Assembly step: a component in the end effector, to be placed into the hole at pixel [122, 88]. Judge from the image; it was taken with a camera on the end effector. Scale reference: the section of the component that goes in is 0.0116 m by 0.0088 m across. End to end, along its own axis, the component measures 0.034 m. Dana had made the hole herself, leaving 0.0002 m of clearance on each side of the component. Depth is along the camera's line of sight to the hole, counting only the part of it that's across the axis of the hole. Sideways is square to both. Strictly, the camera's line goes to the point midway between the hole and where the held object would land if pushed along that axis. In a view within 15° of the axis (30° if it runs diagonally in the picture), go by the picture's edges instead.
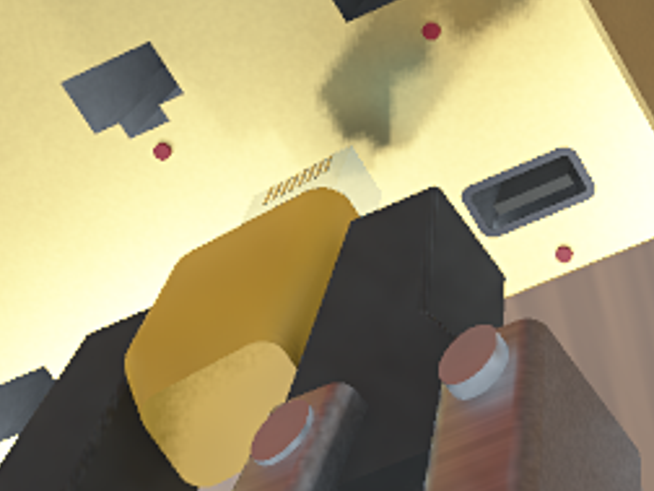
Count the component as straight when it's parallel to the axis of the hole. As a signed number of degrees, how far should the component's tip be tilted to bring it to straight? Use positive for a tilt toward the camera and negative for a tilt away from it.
+9°
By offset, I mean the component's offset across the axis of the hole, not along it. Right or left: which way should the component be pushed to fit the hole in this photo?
It should be pushed to the left.
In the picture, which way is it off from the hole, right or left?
right
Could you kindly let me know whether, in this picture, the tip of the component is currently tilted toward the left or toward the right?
The tip is tilted toward the left.
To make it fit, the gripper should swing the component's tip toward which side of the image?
Right
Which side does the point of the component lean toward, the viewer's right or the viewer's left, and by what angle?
The viewer's left, 5°
